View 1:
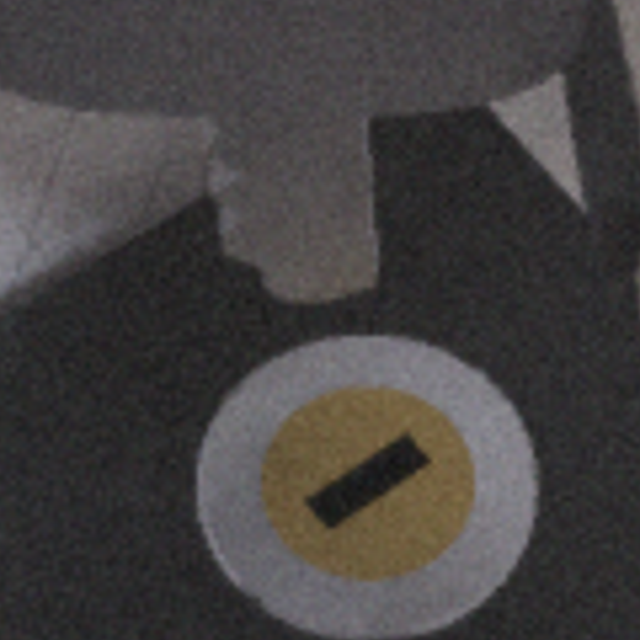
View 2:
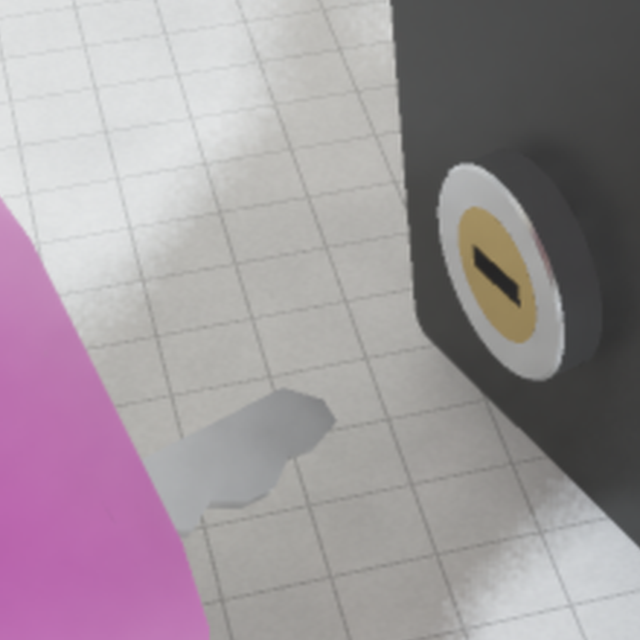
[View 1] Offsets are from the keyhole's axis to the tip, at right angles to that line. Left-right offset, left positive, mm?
5.8 mm
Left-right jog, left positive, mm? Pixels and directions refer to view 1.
-5.8 mm
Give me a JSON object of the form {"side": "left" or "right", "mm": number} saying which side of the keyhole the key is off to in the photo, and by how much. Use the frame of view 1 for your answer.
{"side": "left", "mm": 5.8}
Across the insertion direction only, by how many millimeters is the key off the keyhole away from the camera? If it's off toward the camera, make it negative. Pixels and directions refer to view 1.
+6.5 mm
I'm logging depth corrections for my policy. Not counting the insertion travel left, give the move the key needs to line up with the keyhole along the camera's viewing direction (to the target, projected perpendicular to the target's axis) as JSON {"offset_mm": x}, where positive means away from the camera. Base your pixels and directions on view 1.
{"offset_mm": -6.5}
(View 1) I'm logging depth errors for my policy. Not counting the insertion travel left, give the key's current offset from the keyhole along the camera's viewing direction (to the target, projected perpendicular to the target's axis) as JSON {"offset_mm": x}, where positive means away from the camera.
{"offset_mm": 6.5}
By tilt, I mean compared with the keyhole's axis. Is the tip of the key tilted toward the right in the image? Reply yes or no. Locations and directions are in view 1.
yes
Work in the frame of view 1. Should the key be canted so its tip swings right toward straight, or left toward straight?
Left
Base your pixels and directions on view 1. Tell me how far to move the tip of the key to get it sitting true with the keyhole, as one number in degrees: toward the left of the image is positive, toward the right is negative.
4°
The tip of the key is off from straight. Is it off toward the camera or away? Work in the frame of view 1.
away
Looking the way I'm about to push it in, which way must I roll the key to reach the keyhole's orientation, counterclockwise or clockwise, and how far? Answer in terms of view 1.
Counterclockwise, 37°.
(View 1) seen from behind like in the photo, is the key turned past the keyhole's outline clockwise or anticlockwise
clockwise
